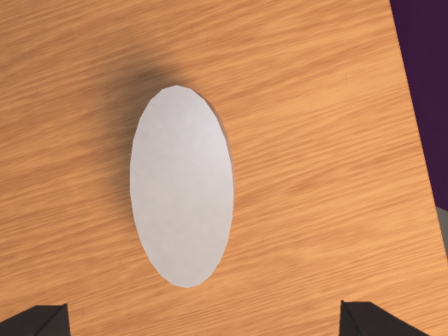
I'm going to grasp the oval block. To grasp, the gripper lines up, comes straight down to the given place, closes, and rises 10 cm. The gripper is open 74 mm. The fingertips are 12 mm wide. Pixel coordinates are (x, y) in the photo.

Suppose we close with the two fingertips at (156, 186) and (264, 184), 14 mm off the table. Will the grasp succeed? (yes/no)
no
